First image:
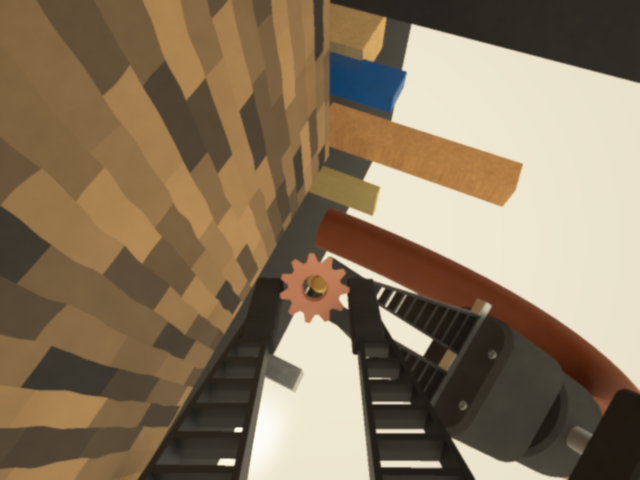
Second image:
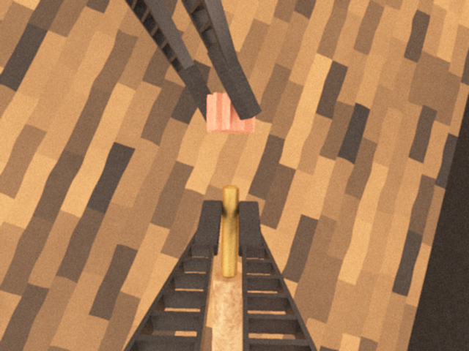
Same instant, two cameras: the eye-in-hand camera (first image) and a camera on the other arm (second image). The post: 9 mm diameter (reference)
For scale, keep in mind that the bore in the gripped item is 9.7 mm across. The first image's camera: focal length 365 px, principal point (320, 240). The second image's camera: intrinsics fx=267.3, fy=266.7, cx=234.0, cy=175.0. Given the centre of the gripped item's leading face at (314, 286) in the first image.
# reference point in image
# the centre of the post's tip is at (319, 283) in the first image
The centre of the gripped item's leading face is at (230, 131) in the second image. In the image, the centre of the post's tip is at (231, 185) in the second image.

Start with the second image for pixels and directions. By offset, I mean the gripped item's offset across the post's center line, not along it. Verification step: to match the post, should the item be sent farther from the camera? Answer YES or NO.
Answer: NO
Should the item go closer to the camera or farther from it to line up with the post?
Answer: Closer
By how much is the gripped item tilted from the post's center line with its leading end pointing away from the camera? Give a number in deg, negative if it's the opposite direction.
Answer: 1
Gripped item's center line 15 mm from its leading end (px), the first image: (314, 287)
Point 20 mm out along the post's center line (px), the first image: (319, 285)
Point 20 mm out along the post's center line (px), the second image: (231, 148)
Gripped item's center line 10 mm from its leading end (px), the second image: (230, 112)
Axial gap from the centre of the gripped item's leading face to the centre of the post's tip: 28.7 mm
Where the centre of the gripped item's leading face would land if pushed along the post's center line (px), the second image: (229, 185)
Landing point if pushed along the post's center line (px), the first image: (316, 283)
